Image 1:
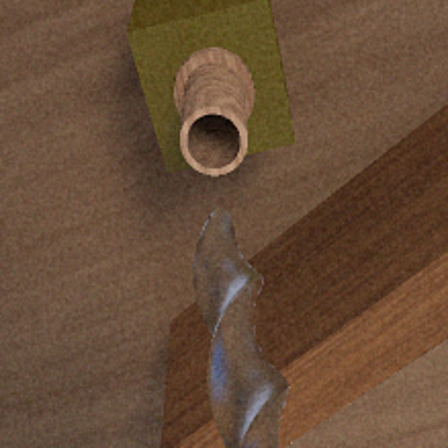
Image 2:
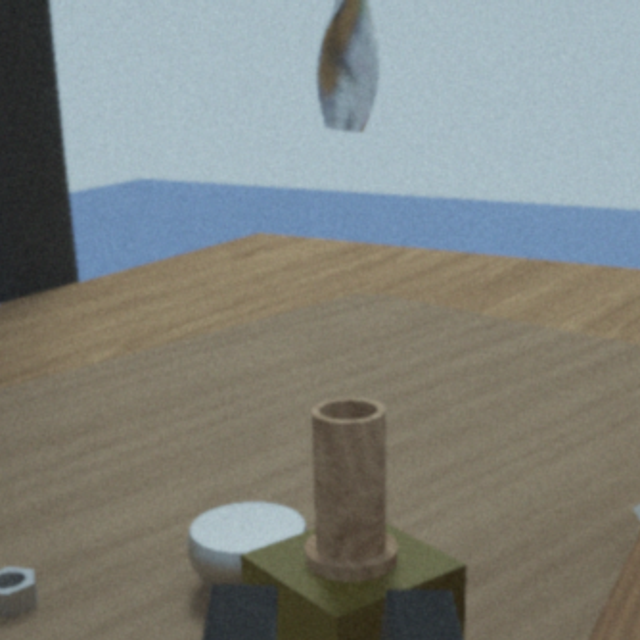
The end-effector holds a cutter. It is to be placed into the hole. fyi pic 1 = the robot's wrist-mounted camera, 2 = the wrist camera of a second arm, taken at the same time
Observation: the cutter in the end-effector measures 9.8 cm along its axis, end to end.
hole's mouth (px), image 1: (213, 141)
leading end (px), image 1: (221, 239)
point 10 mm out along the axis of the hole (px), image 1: (213, 163)
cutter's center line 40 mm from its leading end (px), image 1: (251, 408)
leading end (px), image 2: (344, 129)
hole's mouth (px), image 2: (348, 409)
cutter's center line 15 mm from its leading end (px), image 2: (351, 24)
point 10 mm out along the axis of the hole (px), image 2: (347, 352)
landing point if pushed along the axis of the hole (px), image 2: (349, 404)
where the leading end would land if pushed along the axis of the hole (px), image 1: (221, 127)
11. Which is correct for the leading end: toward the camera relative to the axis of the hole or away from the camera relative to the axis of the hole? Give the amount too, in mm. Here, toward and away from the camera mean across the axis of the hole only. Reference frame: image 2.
away, 2.9 mm
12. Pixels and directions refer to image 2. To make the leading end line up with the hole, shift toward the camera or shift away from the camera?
toward
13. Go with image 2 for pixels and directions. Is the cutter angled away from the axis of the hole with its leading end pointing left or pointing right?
left
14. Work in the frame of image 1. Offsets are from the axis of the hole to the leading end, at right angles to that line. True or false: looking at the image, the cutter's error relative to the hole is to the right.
True
